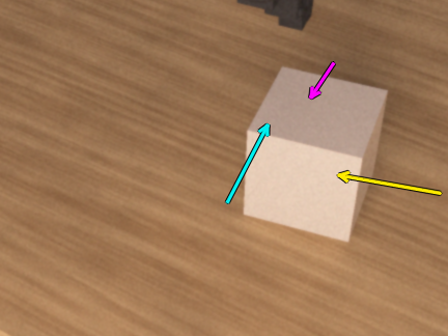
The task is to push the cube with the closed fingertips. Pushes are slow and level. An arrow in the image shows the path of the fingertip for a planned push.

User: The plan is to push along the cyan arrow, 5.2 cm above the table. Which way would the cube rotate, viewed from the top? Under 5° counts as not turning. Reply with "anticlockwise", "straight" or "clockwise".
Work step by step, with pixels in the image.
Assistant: The push goes from (227, 201) to (267, 125).
In the image, it goes mostly up.
The center of mass is at (314, 153). Projected to the push's height, it's at (318, 118).
The push's line passes left of the center of mass.
Pushing up, left of the center of mass, turns it clockwise.
Answer: clockwise
